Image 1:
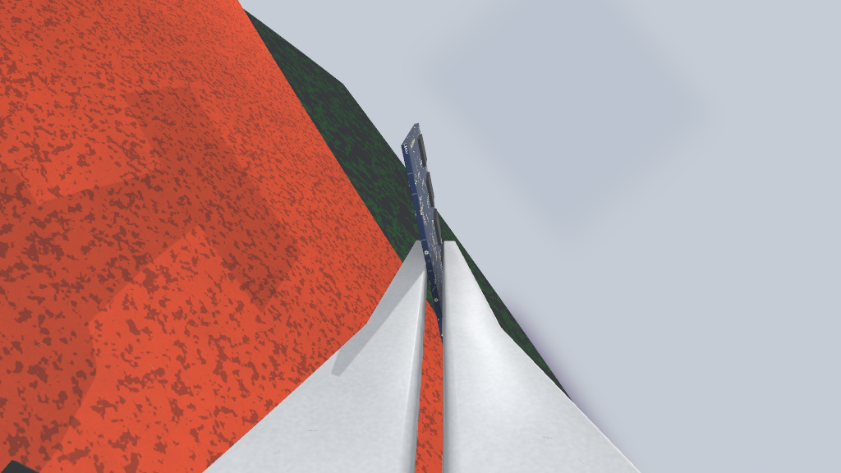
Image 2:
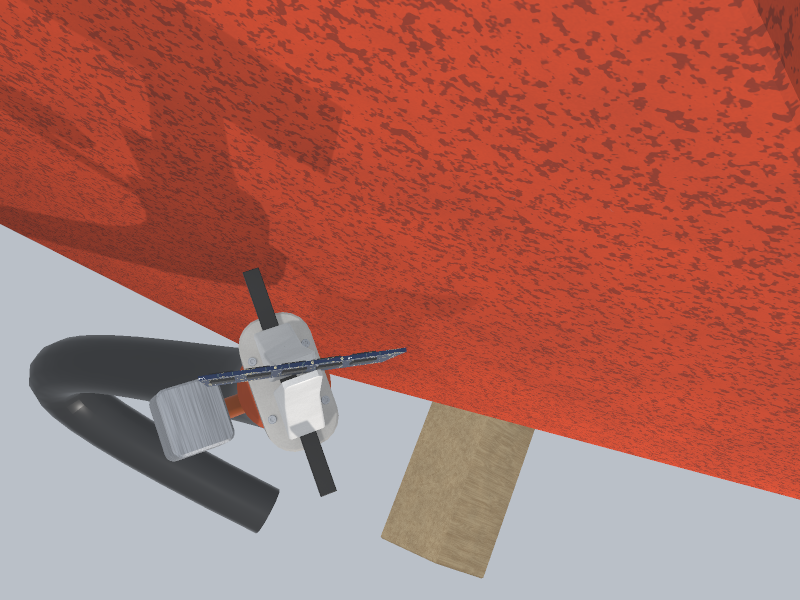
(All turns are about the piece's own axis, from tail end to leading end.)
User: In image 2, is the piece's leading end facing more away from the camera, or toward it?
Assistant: toward
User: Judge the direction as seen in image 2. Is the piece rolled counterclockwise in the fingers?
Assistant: no
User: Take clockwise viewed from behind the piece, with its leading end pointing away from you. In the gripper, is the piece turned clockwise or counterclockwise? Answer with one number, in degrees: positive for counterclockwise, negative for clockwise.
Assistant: 12
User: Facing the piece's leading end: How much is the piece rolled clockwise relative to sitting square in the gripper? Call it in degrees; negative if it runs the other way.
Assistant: 12
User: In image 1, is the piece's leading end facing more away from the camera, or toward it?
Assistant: away
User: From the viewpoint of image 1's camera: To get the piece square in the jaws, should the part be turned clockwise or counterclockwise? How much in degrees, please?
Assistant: clockwise, 12°
